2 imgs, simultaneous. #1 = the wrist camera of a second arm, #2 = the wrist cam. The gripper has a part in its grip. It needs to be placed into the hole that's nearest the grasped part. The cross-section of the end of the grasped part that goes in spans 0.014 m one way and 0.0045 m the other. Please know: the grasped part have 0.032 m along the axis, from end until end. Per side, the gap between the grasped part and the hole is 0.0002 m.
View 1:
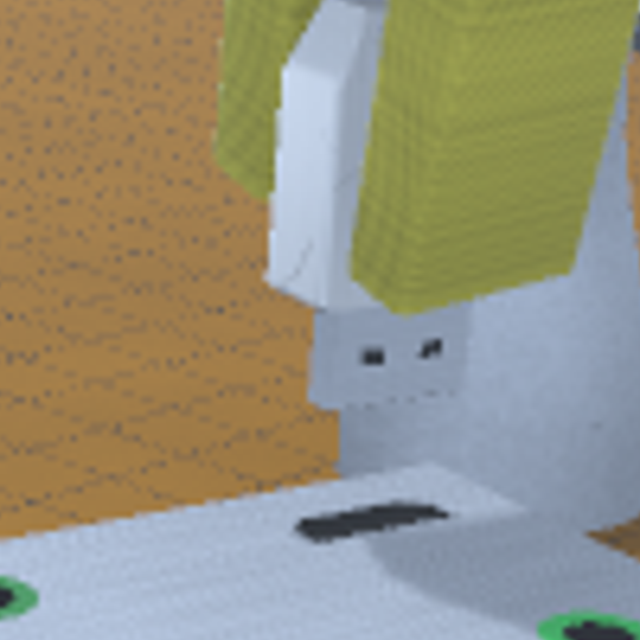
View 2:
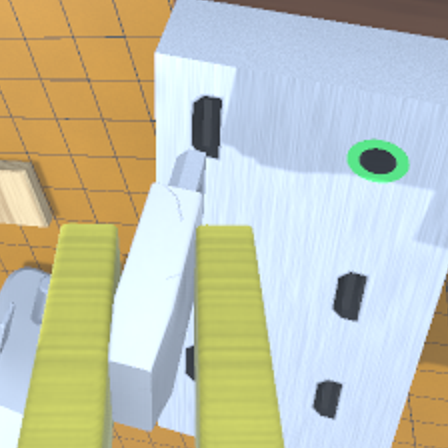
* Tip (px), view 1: [379, 394]
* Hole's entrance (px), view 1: [368, 520]
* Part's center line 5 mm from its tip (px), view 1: [385, 336]
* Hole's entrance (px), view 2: [206, 126]
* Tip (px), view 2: [191, 179]
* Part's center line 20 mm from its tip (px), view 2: [157, 299]
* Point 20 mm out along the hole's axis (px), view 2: [176, 228]
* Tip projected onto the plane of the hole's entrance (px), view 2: [206, 127]
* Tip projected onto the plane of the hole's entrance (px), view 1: [368, 520]
